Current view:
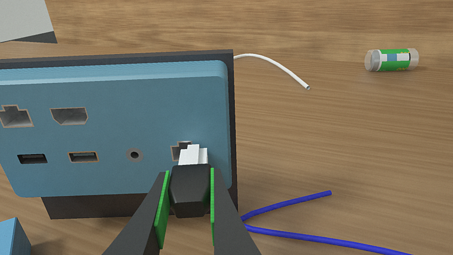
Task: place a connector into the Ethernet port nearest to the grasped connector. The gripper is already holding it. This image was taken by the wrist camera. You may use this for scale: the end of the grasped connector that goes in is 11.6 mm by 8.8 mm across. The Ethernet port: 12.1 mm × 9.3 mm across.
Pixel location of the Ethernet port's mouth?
(186, 153)
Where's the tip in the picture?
(194, 154)
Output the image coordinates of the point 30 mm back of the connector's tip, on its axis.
(190, 200)
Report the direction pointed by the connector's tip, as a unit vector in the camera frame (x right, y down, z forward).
[-0.04, -0.47, 0.88]
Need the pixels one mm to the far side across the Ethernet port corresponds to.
1.8
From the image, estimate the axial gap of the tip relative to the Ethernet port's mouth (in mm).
2 mm
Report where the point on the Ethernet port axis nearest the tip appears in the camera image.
(185, 154)
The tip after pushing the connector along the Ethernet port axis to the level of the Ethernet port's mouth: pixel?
(194, 152)
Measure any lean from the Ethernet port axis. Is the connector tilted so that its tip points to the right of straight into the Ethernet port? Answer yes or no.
no
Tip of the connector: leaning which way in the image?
Left
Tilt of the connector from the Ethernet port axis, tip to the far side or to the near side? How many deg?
0 degrees
